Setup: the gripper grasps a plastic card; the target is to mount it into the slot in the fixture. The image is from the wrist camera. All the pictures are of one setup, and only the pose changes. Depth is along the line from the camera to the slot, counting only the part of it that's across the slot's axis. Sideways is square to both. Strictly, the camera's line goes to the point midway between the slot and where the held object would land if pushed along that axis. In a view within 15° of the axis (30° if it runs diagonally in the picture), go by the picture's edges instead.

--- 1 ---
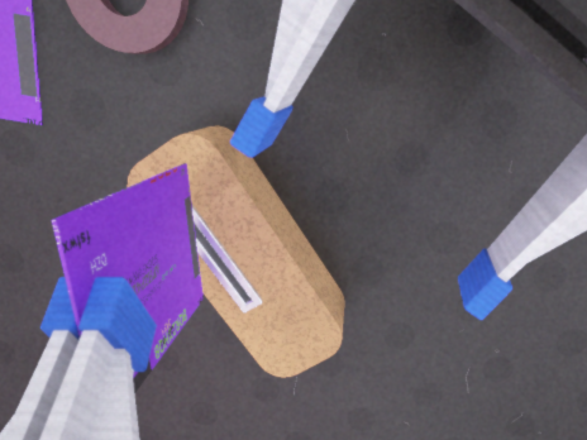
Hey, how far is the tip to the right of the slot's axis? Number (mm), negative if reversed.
-3.4
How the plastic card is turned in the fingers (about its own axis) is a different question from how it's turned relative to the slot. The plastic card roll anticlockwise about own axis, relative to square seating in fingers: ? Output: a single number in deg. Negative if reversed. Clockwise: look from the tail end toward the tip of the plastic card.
0
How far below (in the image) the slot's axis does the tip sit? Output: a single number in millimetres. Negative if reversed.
-5.9
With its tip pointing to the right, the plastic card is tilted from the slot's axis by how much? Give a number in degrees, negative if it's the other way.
-1
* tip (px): [194, 234]
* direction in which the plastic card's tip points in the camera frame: [0.01, -0.39, 0.92]

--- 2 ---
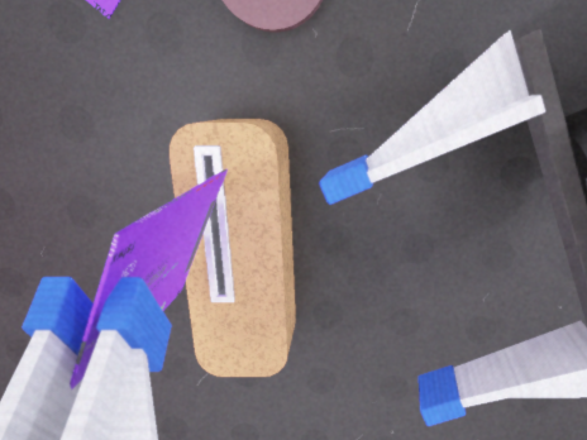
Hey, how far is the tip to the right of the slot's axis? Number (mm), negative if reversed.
-3.8
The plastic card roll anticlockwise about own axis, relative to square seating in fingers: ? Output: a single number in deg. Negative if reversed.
-26
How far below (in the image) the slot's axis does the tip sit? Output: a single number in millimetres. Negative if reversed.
0.4
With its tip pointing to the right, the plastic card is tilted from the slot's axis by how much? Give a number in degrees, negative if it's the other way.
2
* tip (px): [202, 232]
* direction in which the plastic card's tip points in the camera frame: [0.04, -0.40, 0.92]

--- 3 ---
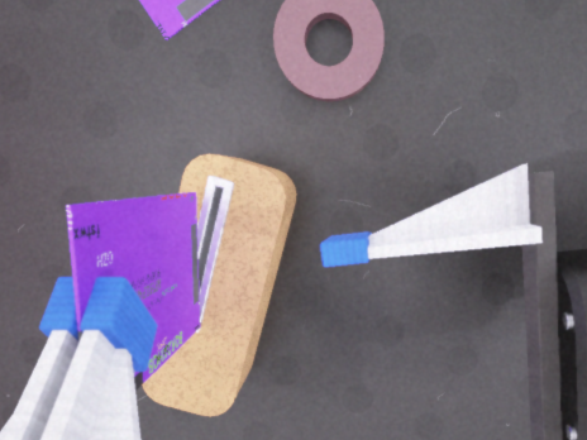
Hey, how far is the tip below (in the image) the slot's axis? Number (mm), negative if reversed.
0.5
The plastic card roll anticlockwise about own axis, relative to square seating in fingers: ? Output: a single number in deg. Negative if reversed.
-3
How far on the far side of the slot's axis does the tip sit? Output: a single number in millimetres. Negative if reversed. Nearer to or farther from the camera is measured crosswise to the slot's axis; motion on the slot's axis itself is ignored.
2.7
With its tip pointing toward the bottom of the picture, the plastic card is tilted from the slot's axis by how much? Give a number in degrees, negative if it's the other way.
0
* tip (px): [197, 261]
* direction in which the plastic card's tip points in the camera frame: [0.01, -0.24, 0.97]

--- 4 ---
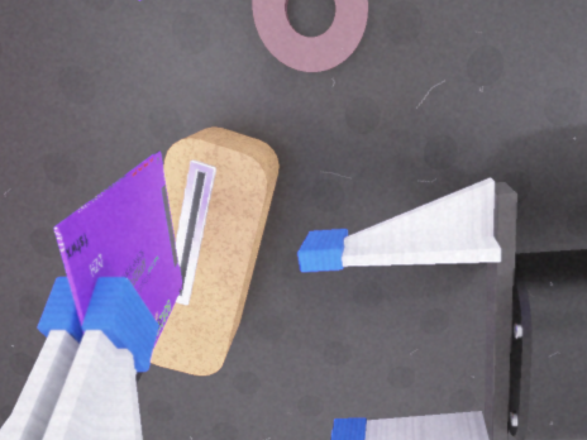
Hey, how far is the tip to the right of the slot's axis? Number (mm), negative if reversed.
-1.9
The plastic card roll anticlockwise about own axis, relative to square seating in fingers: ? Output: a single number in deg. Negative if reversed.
0
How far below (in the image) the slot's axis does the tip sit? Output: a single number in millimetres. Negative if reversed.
-9.8
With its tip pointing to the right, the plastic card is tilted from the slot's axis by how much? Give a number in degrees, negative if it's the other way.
-6
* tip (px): [171, 223]
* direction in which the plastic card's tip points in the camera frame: [-0.10, -0.45, 0.89]

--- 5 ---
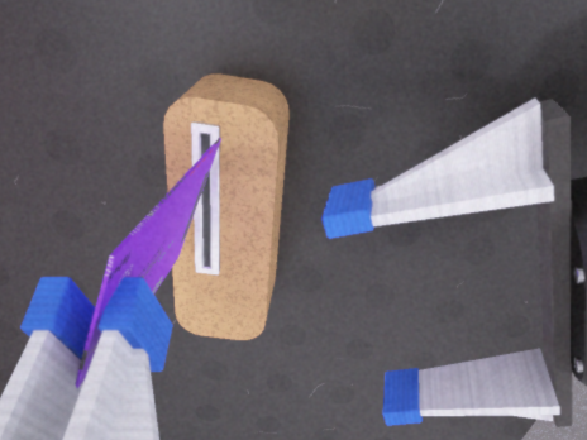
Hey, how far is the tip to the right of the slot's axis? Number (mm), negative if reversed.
-3.5
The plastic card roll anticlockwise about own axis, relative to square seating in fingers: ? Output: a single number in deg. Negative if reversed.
-27
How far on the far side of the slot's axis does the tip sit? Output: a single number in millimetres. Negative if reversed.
-1.9
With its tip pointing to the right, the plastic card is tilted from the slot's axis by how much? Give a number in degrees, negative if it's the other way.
3
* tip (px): [197, 202]
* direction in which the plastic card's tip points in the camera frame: [0.04, -0.55, 0.83]

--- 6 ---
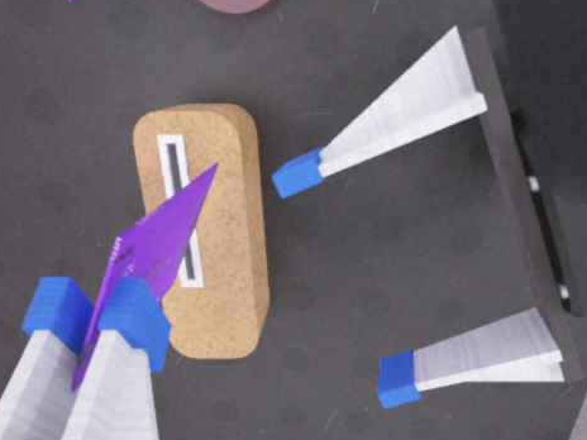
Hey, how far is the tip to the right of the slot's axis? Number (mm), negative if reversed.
7.6
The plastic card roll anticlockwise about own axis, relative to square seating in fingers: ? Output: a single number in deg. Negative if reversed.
-26
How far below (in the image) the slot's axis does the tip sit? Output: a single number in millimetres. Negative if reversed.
1.2
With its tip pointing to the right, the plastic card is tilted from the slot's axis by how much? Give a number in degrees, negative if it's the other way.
0
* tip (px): [194, 226]
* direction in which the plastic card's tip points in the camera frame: [0.00, -0.43, 0.90]

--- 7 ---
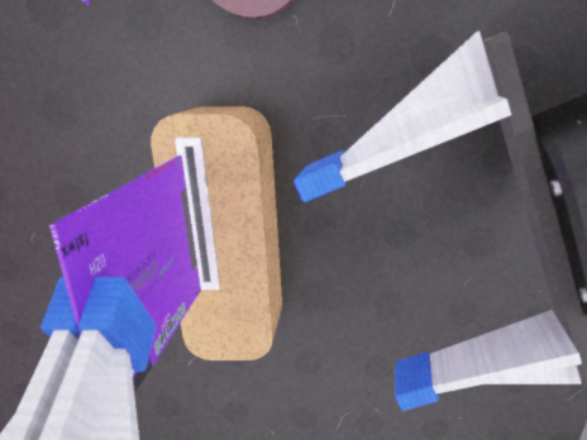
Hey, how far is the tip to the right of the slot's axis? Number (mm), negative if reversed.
0.0
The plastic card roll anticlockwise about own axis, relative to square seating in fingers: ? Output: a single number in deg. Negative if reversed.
0
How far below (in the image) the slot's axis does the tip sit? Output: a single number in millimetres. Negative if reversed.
0.0
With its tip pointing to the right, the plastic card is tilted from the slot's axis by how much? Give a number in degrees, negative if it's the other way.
0
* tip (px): [191, 226]
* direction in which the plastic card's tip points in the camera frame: [0.00, -0.43, 0.90]

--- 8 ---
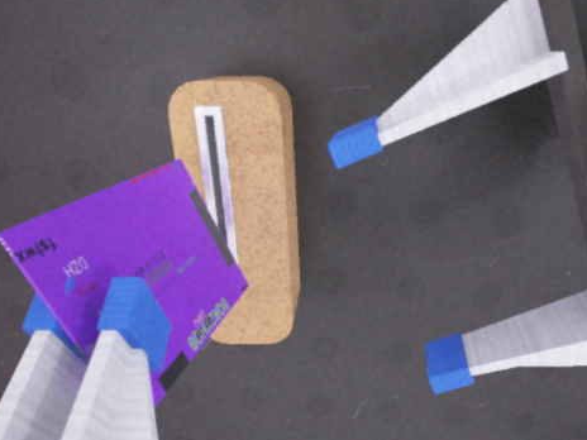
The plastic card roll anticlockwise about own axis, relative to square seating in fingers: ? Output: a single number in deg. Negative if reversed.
23
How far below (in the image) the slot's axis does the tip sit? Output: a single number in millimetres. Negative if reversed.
11.0
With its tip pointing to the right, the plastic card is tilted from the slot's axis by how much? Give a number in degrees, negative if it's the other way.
8
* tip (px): [215, 225]
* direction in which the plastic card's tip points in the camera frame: [0.14, -0.43, 0.89]
